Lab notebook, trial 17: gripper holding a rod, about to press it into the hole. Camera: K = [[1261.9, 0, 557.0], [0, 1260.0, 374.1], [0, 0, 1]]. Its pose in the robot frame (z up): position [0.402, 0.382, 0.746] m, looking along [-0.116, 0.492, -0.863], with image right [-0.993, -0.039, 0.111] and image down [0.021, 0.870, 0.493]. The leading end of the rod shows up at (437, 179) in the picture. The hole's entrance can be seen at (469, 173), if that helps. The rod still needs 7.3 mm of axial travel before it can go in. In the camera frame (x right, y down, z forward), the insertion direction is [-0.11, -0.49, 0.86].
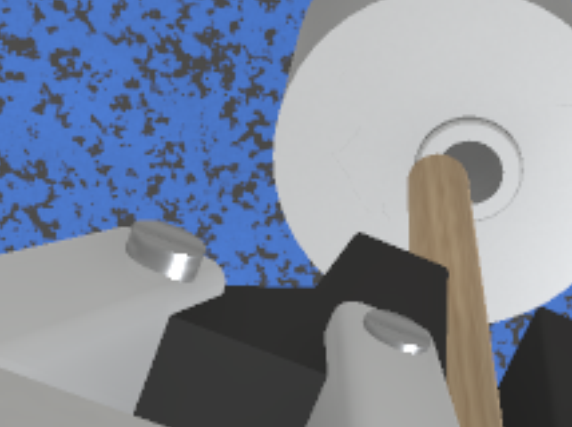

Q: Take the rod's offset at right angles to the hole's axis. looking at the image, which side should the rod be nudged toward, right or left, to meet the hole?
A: right
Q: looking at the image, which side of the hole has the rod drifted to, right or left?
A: left
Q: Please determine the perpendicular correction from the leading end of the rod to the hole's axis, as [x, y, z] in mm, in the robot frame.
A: [-4.0, 1.9, 0.0]
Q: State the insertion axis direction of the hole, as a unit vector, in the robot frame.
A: [0.00, 0.00, -1.00]
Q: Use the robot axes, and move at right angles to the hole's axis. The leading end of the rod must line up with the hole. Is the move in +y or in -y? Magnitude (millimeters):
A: +y, 1.9 mm
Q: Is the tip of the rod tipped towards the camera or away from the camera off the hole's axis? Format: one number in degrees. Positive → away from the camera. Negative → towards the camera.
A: 0
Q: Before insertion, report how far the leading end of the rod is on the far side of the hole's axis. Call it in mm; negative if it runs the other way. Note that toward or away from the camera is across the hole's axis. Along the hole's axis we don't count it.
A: -2.3
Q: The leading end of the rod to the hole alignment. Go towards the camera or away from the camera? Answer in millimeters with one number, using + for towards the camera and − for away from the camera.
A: -2.3
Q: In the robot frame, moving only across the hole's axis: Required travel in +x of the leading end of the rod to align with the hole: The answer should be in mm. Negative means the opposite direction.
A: -4.0
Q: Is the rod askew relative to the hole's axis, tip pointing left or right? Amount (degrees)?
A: 0 degrees
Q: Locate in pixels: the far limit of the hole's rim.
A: (472, 204)
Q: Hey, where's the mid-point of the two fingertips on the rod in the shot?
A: (463, 352)
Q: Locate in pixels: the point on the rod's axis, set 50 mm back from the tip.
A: (456, 401)
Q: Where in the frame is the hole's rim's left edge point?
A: (436, 176)
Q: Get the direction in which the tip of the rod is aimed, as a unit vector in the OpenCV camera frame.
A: [-0.11, -0.49, 0.86]
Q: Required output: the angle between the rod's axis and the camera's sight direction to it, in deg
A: 21 degrees
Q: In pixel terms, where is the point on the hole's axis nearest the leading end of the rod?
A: (472, 195)
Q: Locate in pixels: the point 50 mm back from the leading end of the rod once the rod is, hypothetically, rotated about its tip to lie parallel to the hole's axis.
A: (456, 401)
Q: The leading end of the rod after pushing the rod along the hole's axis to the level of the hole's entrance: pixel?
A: (436, 158)
